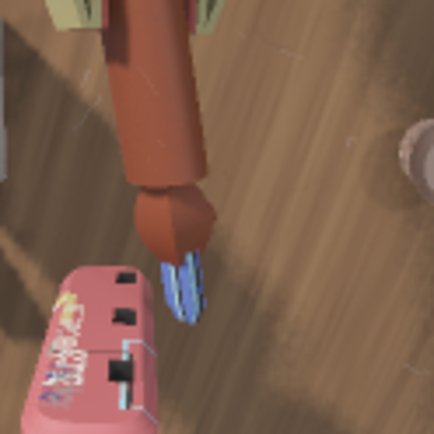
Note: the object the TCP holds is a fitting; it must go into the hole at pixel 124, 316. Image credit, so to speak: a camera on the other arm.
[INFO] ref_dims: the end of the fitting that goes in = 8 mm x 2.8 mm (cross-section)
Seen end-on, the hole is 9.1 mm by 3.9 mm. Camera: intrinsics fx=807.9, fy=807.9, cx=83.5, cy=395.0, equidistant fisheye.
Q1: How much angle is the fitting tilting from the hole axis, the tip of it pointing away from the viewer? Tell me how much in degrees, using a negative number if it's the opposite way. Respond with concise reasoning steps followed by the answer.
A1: If it were straight, the fitting would be seen about 71° from end-on
It's seen about 65° from end-on
Its back end leans 71 - 65 = 6° toward the viewer, so its tip points away from the viewer
Answer: 6
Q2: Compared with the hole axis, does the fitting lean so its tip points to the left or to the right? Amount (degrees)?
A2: Right, 10°
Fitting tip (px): (187, 319)
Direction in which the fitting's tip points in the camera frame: [0.18, 0.86, 0.48]
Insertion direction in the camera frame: [-0.01, 0.91, 0.41]
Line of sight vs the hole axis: 71°
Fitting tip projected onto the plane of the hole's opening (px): (187, 321)
